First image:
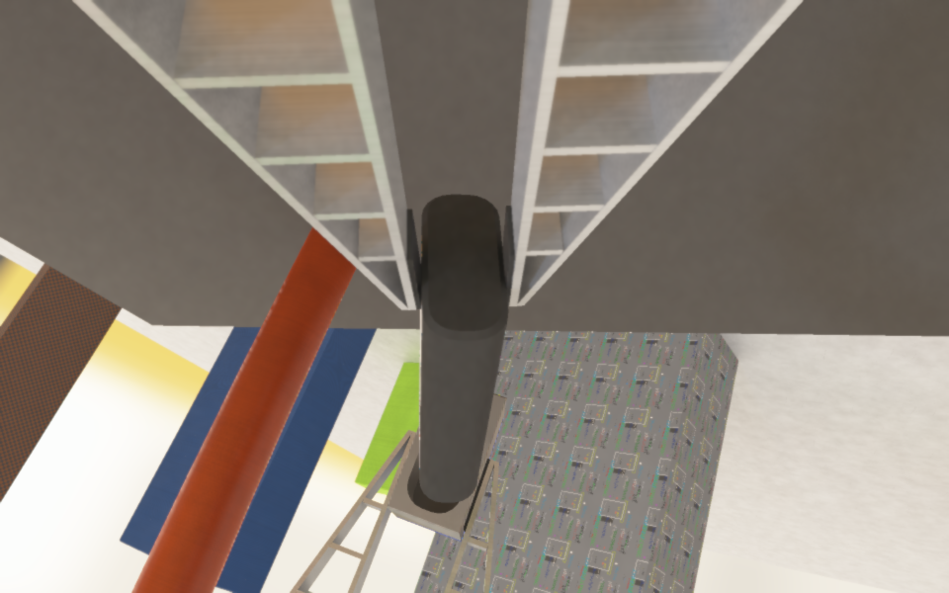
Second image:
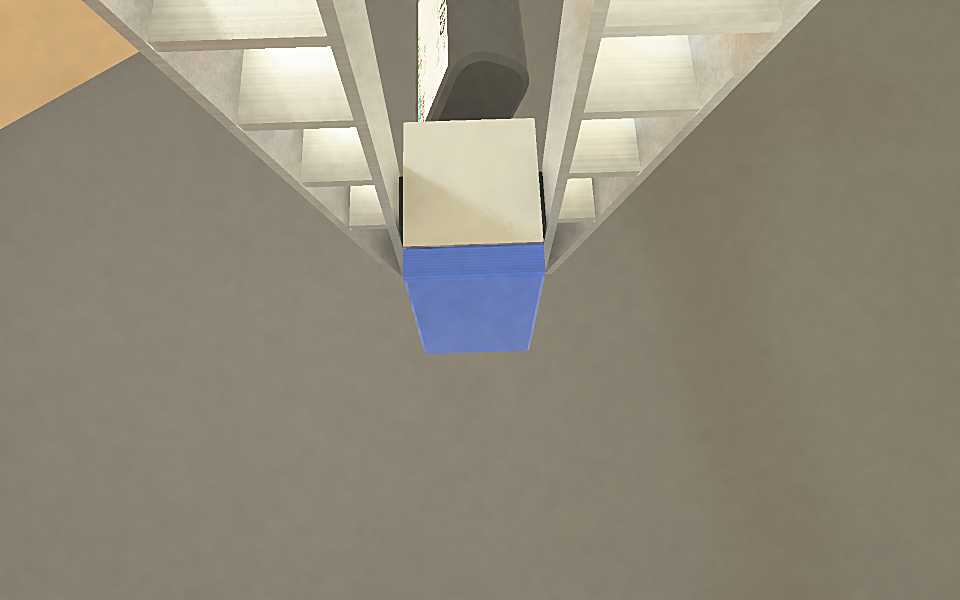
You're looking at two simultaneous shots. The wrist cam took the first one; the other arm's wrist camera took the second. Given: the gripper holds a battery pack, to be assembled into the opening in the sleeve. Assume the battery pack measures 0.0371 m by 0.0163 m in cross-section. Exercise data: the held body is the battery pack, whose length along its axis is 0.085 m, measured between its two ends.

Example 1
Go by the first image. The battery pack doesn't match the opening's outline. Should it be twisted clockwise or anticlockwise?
clockwise
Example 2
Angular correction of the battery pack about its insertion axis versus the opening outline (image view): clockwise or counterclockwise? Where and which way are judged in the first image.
clockwise
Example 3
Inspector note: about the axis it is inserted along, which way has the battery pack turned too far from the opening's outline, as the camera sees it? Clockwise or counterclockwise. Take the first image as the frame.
counterclockwise
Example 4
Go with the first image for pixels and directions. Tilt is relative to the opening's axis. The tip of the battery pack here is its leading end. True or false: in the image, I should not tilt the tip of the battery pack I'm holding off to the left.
True
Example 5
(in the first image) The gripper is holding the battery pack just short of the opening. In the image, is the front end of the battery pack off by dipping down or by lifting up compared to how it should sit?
down
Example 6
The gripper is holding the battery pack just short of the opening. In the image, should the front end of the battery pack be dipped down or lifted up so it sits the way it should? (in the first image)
up
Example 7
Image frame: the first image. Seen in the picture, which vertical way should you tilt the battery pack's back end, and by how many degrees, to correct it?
Down, 13°
